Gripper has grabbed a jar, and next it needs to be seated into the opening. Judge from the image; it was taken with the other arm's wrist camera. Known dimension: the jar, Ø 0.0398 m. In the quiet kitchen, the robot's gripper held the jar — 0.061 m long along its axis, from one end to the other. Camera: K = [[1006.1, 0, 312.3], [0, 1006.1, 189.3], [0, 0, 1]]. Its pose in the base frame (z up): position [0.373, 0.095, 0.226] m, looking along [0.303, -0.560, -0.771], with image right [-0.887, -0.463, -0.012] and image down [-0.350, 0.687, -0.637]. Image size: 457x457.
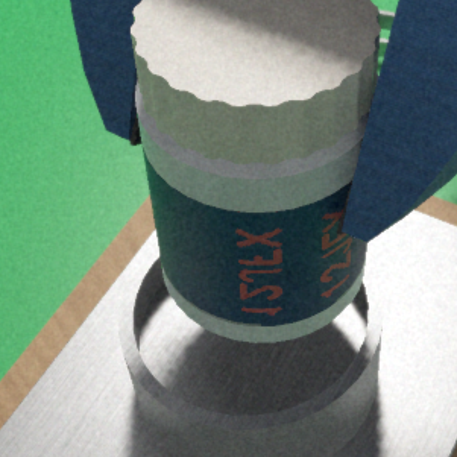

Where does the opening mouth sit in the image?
[250, 307]
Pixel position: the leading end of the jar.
[264, 262]
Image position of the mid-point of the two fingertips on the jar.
[254, 179]
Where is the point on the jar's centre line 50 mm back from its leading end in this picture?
[258, 72]
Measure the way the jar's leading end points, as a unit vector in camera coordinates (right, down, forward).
[-0.02, 0.66, 0.75]
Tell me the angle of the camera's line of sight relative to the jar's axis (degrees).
37 degrees
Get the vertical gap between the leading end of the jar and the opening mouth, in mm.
10 mm
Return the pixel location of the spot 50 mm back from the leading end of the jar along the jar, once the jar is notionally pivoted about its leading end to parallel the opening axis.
[249, 79]
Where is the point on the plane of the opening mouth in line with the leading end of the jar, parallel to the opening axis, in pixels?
[266, 289]
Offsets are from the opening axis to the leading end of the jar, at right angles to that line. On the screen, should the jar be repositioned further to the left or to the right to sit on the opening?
It should be repositioned further to the left.
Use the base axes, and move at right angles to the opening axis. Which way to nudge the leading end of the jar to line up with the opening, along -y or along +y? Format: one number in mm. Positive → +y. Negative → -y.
5
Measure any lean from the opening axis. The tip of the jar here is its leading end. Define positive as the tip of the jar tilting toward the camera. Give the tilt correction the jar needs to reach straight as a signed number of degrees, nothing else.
-2
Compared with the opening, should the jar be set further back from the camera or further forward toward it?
Further forward
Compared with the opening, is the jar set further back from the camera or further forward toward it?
Further back
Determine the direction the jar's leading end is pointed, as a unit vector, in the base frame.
[0.01, 0.04, -1.00]
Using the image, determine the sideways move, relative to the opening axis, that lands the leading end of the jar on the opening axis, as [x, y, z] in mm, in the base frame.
[0.7, 5.3, 0.0]
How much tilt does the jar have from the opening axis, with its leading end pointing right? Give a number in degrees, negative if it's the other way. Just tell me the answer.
-2
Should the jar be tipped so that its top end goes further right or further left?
left
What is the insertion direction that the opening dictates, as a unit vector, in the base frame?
[0.00, 0.00, -1.00]
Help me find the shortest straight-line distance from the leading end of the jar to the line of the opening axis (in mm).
5 mm
